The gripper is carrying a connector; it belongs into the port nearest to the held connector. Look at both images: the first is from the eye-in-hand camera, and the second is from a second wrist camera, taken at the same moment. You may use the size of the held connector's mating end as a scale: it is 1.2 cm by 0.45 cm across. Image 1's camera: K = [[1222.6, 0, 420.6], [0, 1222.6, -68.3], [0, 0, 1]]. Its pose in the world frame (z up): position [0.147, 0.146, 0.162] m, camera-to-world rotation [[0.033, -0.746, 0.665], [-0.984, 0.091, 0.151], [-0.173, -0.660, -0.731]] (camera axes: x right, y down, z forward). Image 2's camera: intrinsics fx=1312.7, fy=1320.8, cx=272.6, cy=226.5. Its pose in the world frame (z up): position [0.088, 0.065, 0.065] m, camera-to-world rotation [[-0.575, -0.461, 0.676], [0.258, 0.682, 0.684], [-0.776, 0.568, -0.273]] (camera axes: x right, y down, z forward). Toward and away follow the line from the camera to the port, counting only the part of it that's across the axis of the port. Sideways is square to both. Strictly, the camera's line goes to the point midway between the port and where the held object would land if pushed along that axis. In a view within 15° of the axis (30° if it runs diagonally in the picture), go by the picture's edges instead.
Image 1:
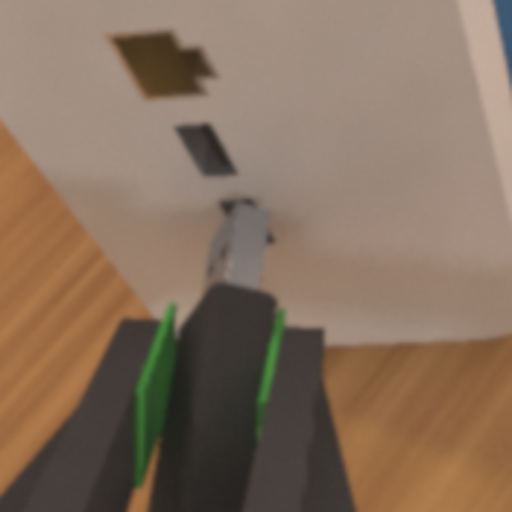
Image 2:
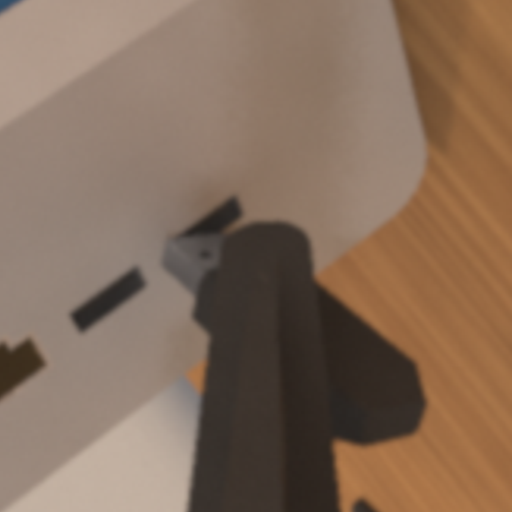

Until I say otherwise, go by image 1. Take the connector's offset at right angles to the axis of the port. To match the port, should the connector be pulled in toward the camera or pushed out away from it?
Pushed out
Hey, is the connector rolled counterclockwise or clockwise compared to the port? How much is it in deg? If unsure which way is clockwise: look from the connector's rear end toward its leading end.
clockwise, 35°
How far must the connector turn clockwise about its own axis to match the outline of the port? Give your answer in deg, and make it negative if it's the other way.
-35
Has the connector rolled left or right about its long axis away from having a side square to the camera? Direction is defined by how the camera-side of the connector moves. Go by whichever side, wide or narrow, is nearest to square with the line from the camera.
right
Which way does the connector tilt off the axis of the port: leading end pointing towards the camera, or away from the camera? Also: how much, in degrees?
0°
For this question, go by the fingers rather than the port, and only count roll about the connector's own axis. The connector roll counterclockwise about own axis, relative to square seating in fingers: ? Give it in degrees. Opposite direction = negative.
-22
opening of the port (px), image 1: (247, 222)
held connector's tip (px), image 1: (239, 225)
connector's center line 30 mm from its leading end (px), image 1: (205, 459)
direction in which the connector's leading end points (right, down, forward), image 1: [0.03, -0.75, 0.66]
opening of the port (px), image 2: (208, 227)
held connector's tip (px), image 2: (196, 248)
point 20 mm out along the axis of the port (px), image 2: (285, 294)
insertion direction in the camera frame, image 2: [-0.57, -0.46, 0.68]
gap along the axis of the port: 2.4 mm
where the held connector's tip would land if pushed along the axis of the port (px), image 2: (187, 240)
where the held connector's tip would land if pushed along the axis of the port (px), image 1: (242, 209)
